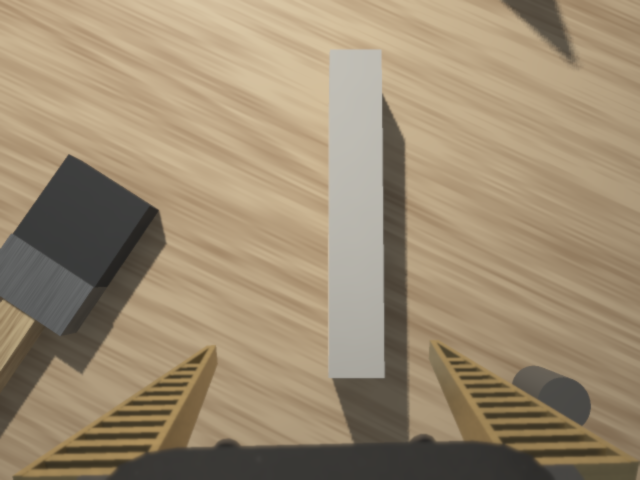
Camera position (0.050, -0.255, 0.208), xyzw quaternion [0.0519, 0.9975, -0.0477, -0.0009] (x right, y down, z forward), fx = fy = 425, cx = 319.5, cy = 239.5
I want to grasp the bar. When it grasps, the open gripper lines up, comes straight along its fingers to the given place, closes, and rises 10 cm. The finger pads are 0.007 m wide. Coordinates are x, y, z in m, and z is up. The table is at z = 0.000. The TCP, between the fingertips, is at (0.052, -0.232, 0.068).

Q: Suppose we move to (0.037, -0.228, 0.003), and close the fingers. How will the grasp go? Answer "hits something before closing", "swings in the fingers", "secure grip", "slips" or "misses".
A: secure grip
